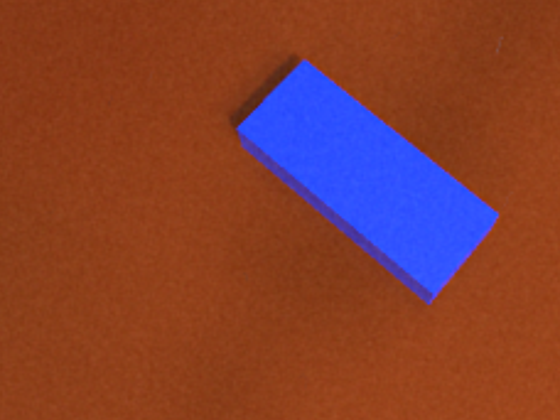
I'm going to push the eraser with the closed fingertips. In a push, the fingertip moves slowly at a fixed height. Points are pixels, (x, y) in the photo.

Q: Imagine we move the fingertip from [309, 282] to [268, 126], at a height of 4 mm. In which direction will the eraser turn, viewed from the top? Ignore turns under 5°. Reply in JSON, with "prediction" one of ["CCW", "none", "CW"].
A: {"prediction": "CW"}
